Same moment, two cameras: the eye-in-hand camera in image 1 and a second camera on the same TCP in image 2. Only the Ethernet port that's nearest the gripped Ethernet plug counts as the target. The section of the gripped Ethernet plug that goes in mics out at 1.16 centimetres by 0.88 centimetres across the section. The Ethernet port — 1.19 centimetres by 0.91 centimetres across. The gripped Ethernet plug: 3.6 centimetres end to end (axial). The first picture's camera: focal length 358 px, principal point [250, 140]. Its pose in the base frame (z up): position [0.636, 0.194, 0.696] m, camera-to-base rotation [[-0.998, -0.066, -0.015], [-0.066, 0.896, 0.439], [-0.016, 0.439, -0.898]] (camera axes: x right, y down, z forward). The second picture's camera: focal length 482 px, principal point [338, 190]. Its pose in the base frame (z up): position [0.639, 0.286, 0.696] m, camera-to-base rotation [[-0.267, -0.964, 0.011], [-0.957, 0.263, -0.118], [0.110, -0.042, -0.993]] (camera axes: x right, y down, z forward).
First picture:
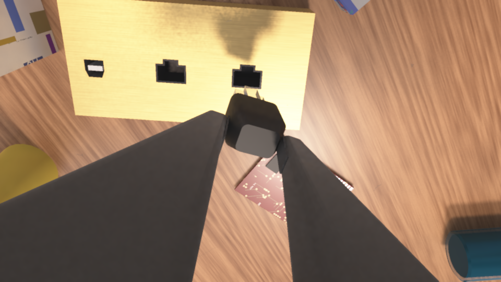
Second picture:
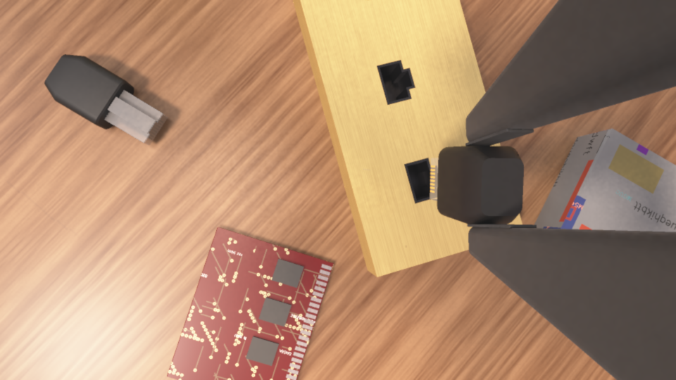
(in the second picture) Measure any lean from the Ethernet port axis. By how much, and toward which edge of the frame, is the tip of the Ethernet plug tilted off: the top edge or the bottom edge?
7° toward the top edge

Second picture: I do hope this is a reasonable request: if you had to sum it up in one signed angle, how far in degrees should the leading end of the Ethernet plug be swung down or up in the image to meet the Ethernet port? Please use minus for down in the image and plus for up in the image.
-7°

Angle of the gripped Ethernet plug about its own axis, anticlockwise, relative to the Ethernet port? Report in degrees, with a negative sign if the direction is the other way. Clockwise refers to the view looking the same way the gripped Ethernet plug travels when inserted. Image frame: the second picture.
-15

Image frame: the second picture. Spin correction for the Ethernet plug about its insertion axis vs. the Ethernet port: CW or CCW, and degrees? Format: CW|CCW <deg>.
CCW 15

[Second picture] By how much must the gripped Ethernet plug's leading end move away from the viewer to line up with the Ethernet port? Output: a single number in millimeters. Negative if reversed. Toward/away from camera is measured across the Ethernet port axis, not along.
1.4

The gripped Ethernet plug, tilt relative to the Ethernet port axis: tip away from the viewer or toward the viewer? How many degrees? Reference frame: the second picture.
0 degrees

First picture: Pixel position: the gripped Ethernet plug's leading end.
[246, 100]

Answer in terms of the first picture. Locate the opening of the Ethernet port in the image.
[246, 79]

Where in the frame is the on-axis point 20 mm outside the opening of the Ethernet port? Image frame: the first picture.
[245, 93]

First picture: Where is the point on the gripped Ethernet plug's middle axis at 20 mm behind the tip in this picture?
[252, 120]

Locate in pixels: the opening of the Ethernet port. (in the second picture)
[421, 180]

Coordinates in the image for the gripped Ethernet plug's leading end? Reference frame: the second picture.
[441, 178]

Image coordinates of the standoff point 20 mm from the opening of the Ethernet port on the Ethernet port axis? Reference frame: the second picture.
[441, 176]

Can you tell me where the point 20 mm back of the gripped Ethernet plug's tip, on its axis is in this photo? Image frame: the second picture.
[470, 182]

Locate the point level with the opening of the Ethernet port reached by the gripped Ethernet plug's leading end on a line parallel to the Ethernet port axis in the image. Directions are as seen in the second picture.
[418, 183]

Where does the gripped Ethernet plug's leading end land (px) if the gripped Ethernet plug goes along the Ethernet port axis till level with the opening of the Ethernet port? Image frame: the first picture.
[247, 82]
